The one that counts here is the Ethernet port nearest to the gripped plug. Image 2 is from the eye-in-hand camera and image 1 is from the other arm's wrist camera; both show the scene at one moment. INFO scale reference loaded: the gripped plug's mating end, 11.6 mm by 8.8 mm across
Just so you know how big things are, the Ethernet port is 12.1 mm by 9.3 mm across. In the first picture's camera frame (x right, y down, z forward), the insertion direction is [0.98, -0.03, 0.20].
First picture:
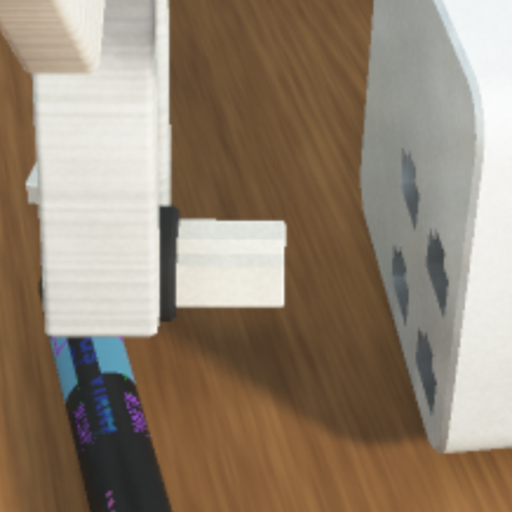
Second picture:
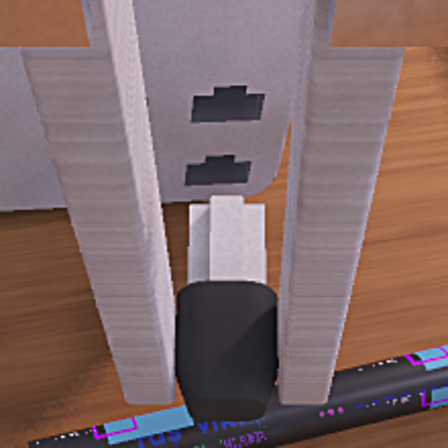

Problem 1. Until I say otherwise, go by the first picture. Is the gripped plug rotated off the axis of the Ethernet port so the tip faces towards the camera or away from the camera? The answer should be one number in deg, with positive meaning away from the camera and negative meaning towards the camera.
-6

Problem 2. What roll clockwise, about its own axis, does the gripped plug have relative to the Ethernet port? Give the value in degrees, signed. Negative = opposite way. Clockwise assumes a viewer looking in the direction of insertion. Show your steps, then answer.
Across its tip, its midline runs from (283, 289) to (284, 236)
Matched to the Ethernet port, that would run from (283, 287) to (284, 238)
So it's rolled about 6° counterclockwise
Answer: -6

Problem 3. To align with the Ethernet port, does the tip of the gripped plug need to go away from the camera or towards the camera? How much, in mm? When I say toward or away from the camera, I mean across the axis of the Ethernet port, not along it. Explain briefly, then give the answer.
The first picture: tip at (284, 263), Ethernet port at (436, 272)
The second picture: tip at (227, 214), Ethernet port at (227, 108)
Let g be the gap along the axis, d the offset away from the first picture's camera, and s the offset downward in the first picture
s ≈ -2.8 mm
In the first picture it looks 21.5 mm out along the axis: 0.98 g + 0.22 d = 21.5
In the second picture it looks -2.5 mm across the axis (right is positive): -0.87 d + 0.5 s = -2.5
Solving: g = 21.7 mm, d = 1.3 mm
Answer: towards, 1.3 mm
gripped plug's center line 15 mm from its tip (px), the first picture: (177, 262)
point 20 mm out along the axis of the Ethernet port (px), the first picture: (298, 282)
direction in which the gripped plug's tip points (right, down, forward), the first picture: [1.00, 0.02, 0.08]
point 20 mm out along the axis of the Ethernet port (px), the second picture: (243, 209)
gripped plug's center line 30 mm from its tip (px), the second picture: (226, 391)
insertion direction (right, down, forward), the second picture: [-0.13, -0.91, 0.40]
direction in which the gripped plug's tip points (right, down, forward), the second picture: [0.00, -0.92, 0.40]
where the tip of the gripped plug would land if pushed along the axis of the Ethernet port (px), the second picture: (211, 104)
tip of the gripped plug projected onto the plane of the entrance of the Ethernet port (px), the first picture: (433, 253)

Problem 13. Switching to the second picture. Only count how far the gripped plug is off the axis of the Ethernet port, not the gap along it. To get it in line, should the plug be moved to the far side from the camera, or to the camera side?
To the far side from the camera, 1.8 mm.

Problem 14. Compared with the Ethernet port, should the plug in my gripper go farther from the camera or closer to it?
It should go farther from the camera.
